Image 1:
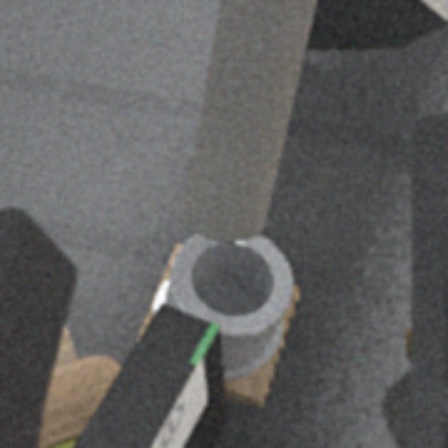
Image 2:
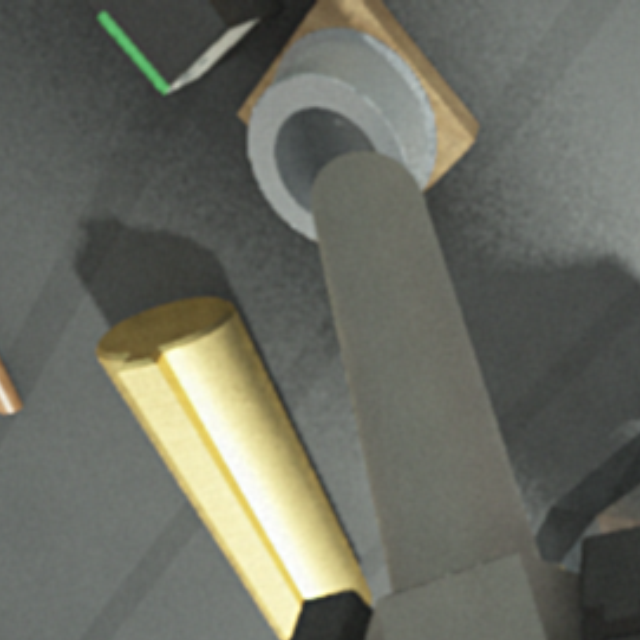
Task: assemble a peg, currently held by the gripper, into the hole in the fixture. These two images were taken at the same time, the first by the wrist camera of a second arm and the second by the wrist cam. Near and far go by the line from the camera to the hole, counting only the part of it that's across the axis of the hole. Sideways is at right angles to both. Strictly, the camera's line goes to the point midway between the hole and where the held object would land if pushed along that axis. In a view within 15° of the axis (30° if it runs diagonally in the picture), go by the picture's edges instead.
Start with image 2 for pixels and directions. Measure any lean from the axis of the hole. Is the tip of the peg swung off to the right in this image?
No.

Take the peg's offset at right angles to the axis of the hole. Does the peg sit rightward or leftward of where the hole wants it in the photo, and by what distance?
Rightward, 8.0 mm
